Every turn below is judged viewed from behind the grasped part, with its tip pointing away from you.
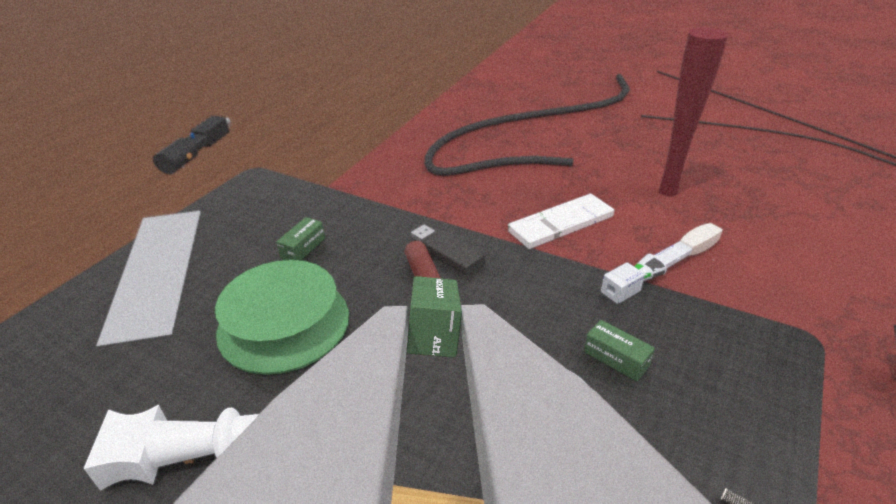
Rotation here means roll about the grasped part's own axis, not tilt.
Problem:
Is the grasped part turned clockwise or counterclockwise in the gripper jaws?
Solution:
clockwise
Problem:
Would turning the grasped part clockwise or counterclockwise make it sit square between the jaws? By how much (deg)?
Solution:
7° counterclockwise
